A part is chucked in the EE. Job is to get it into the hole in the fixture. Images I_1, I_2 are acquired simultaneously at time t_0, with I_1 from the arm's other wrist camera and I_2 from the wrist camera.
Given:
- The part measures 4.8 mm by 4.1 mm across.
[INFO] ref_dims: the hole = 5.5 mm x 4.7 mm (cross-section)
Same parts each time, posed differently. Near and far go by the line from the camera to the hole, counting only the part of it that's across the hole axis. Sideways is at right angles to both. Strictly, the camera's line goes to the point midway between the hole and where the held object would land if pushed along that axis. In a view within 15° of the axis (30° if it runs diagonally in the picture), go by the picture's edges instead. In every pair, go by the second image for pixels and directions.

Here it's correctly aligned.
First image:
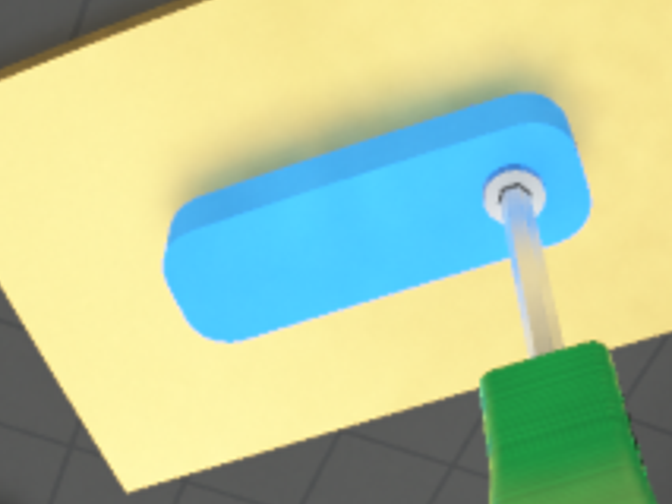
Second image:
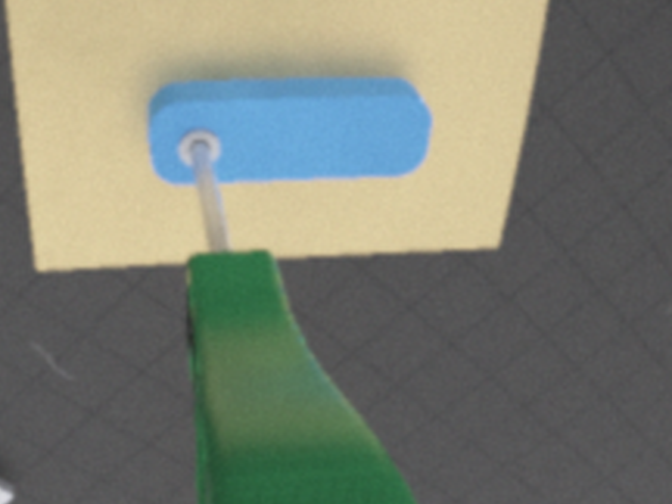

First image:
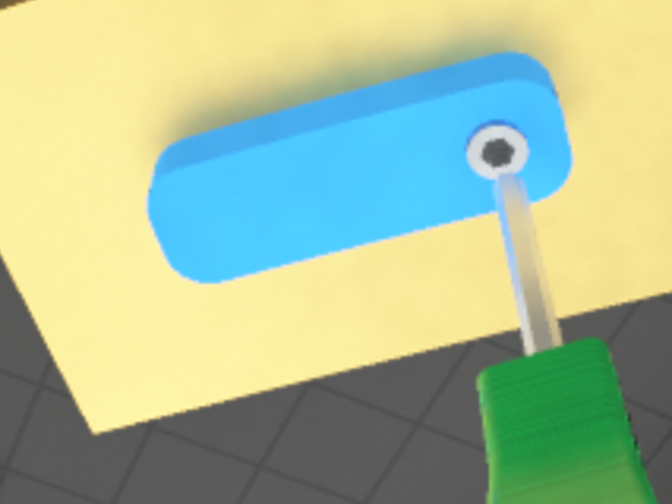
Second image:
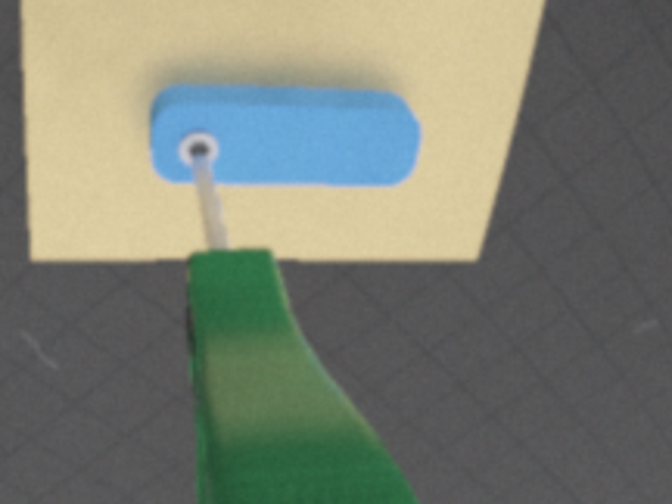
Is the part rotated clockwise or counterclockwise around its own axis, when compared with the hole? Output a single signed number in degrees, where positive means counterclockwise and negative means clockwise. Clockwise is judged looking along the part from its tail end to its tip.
-2

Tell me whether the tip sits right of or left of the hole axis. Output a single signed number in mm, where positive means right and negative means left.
-0.2
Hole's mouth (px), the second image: [198, 150]
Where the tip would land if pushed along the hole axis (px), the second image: [197, 145]

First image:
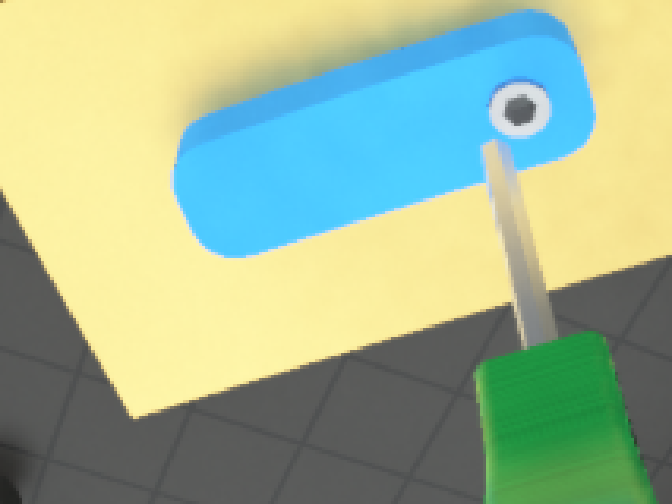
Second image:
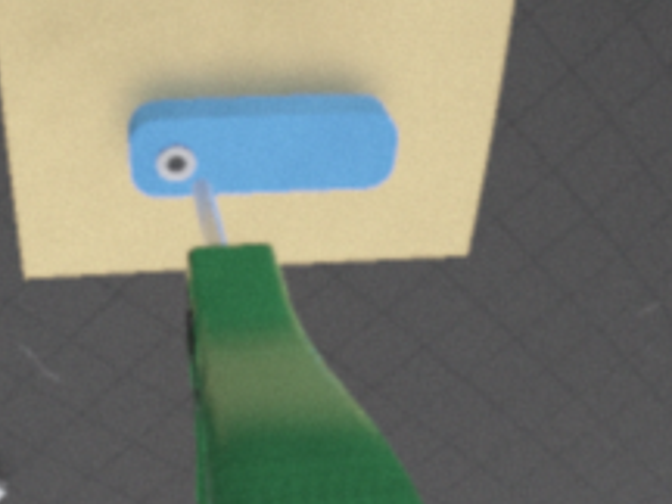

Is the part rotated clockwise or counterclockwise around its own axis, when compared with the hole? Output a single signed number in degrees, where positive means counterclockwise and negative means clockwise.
11

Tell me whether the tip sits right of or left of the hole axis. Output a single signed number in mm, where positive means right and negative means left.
4.9
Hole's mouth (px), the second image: [176, 164]
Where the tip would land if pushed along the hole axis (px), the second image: [197, 164]

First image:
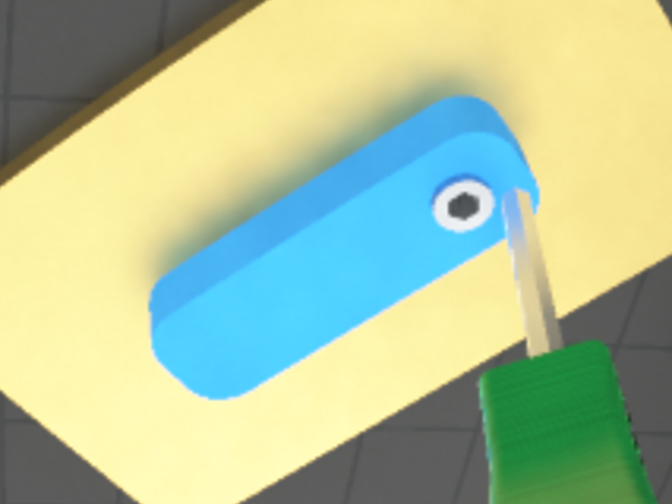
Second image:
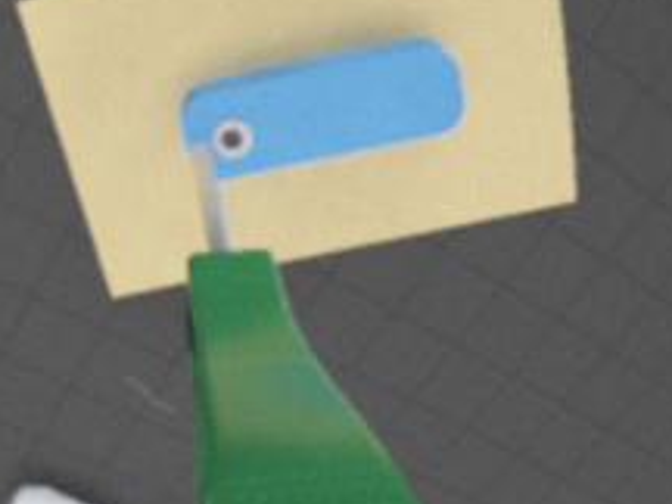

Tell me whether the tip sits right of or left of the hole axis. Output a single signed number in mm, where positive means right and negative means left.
-7.6
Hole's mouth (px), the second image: [232, 139]
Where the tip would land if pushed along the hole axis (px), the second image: [199, 144]

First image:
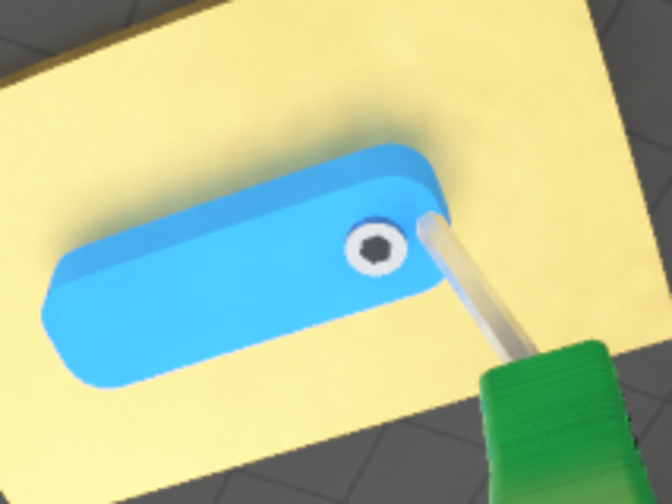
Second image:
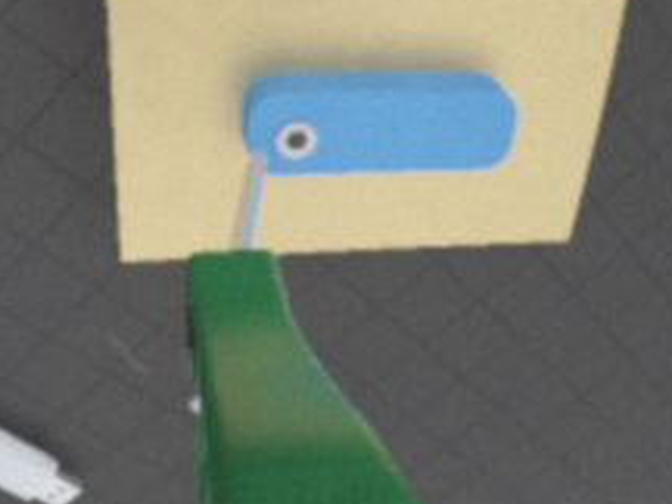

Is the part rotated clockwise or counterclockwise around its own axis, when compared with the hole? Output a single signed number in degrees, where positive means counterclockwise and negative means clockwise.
11

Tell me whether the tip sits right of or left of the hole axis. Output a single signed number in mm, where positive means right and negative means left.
-9.6
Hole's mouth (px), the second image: [296, 140]
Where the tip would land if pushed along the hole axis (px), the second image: [256, 152]

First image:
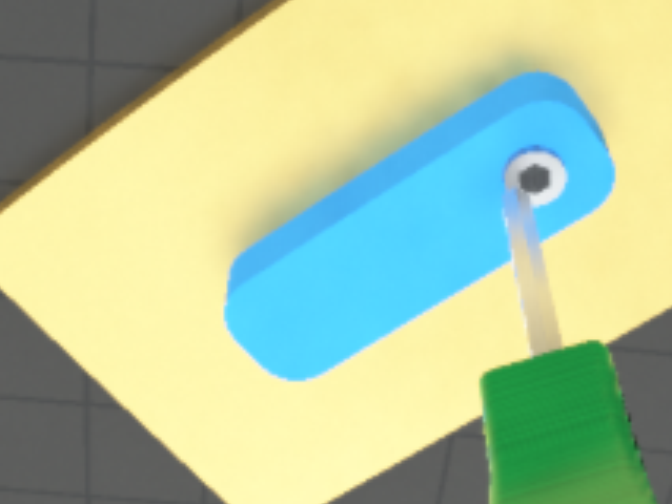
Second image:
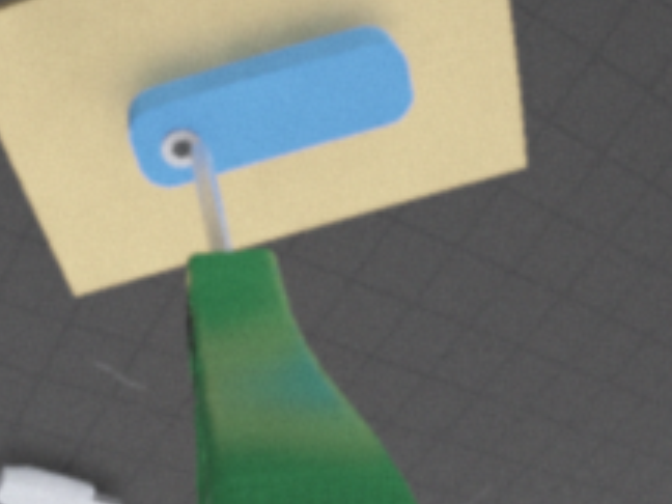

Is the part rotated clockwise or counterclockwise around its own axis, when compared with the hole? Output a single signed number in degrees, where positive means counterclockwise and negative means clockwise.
0

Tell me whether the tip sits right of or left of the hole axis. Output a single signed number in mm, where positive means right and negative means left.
3.8
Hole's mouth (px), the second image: [182, 149]
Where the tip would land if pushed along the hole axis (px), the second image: [198, 144]
